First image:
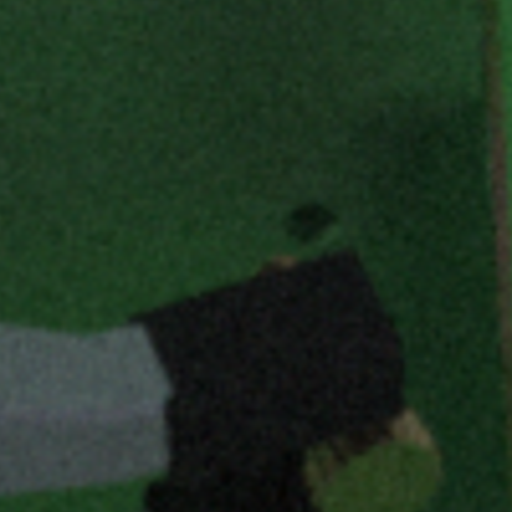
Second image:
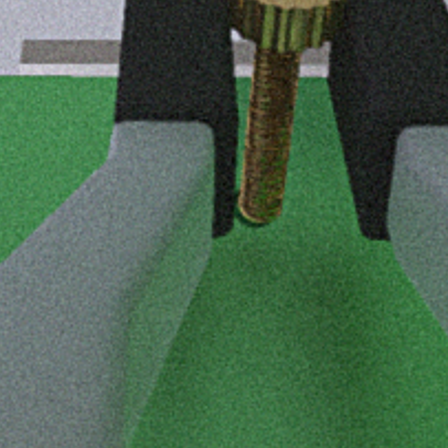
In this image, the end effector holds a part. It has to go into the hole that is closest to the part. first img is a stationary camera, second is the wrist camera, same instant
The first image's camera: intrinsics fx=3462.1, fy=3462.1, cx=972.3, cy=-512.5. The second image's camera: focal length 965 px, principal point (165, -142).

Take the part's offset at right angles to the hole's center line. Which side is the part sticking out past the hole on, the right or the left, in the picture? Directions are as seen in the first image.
left

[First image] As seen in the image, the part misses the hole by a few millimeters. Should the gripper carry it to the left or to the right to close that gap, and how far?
To the right, 3.4 mm

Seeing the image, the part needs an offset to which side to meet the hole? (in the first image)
The right

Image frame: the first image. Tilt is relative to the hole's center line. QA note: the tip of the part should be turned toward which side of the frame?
Right

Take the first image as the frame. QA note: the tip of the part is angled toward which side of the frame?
Left

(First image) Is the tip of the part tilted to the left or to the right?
The tip is tilted to the left.
